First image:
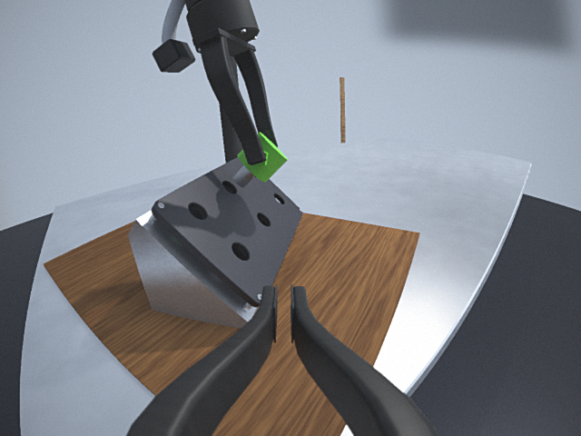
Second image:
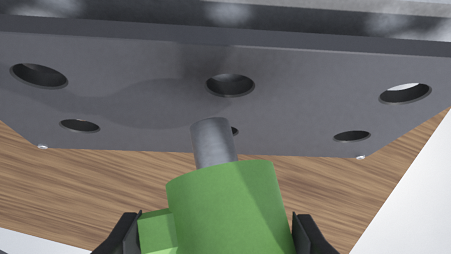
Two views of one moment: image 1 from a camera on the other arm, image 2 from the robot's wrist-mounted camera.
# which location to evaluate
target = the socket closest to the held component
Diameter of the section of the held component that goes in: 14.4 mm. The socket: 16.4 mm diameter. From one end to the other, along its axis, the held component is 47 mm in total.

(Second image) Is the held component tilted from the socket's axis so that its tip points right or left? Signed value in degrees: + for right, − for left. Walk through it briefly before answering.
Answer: Tip at (209, 124)
30 mm back along its center line: (227, 211)
If it were straight, that would be at (206, 213)
The difference has a component of 20.3 px right
At about 3.14 px/mm, that's 20.3 / 3.14 = 6.5 mm
Its tail end leans asin(6.5 / 30) = 13° that way, so its tip points left
Answer: -13
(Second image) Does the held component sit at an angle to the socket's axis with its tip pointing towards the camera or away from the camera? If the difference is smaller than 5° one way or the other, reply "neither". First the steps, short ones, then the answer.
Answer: If it were straight, the held component would be seen about 68° from end-on
It's seen about 71° from end-on
Its tail end leans 71 - 68 = 3° away from the camera, so its tip points towards the camera
Answer: neither
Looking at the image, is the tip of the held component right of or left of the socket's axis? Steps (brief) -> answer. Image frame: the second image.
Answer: Tip at (209, 124), socket at (229, 86)
Gap along the axis ≈ 13.3 mm
Pushed straight in, it lands at (210, 90)
Its miss has a component of 19.6 px left
Scale that way ≈ 2.8 px/mm
Offset = 19.6 / 2.8 = 7.0 mm
Answer: left
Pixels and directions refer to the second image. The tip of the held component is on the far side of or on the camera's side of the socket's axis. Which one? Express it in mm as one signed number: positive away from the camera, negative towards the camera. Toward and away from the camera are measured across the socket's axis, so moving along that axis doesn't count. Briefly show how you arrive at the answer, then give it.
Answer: The second image: tip at (209, 124), socket at (229, 86)
The first image: tip at (238, 182), socket at (229, 187)
Let g be the gap along the axis, d the offset away from the second image's camera, and s the offset to the right in the second image
s ≈ -7.0 mm
In the second image it looks 13.2 mm out along the axis: 0.88 g + 0.47 d + 0.01 s = 13.2
In the first image it looks 3.1 mm across the axis (right is positive): 1.0 d + 0.05 s = 3.1
Solving: g = 13.2 mm, d = 3.4 mm
Answer: 3.4
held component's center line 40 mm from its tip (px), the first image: (268, 151)
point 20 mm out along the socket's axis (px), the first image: (242, 172)
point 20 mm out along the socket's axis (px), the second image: (229, 140)
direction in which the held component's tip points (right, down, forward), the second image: [-0.21, -0.93, 0.32]
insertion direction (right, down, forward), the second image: [0.01, -0.93, 0.36]
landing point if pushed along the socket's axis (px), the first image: (230, 192)
